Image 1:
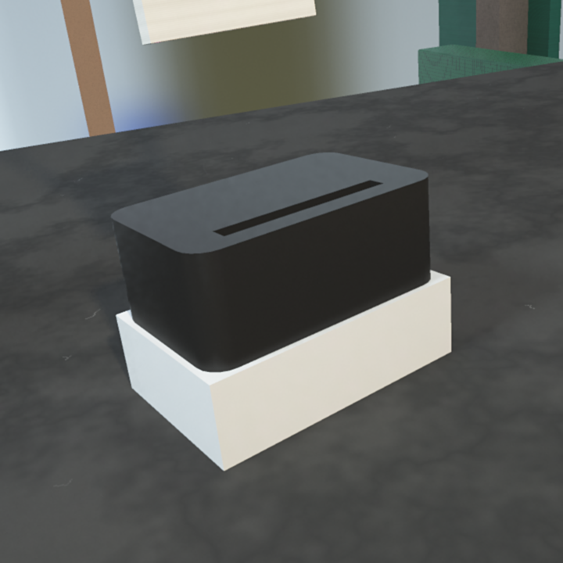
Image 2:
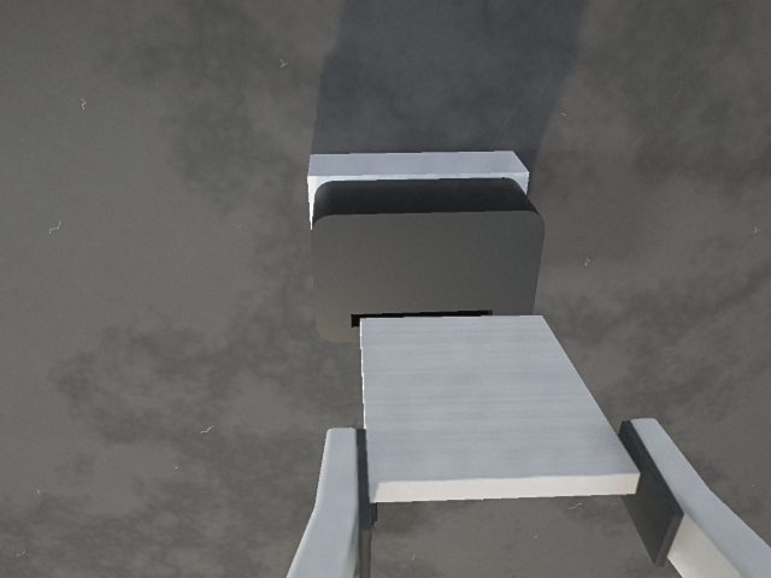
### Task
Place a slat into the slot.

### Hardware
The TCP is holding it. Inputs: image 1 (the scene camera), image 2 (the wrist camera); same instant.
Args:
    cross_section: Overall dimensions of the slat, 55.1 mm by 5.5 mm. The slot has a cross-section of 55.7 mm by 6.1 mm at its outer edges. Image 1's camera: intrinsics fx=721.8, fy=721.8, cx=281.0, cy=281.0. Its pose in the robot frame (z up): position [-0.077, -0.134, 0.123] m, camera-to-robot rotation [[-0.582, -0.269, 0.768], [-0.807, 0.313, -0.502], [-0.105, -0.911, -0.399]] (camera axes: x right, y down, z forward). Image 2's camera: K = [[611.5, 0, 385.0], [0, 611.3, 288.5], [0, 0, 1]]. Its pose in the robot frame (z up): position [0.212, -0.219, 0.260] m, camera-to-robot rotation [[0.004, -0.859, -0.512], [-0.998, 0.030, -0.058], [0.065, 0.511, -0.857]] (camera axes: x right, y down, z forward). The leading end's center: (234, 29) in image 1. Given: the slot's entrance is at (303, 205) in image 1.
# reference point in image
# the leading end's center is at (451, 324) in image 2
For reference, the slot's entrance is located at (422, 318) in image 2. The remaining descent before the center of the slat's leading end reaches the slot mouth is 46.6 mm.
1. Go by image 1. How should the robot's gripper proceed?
Tilt the slat's back end 3° right and 4° toward the camera, pivoting on its leading end. Shift the slat 13.8 mm right and 25.2 mm toward the camera. Then guide it straight in.
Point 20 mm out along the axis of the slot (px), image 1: (296, 134)
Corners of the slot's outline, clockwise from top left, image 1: (212, 231), (369, 180), (383, 183), (224, 236)
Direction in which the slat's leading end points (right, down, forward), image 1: [0.17, 0.93, 0.33]
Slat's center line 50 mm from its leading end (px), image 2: (485, 428)
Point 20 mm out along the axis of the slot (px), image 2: (428, 348)
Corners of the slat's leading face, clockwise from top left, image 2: (360, 317), (541, 315), (539, 330), (360, 333)
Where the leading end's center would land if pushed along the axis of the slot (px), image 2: (431, 253)
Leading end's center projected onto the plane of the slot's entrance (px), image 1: (253, 186)
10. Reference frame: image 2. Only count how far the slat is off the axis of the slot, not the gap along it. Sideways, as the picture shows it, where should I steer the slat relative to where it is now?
Further left
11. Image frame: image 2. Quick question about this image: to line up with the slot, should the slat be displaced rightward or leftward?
It should be displaced leftward.
